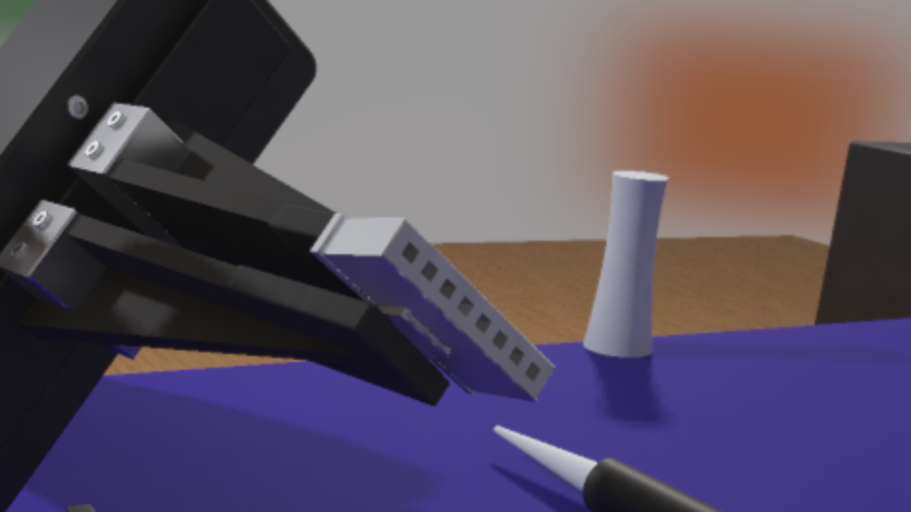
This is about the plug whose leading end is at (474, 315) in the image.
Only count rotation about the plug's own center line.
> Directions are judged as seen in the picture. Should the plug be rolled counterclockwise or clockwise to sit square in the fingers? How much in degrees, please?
0.0 degrees
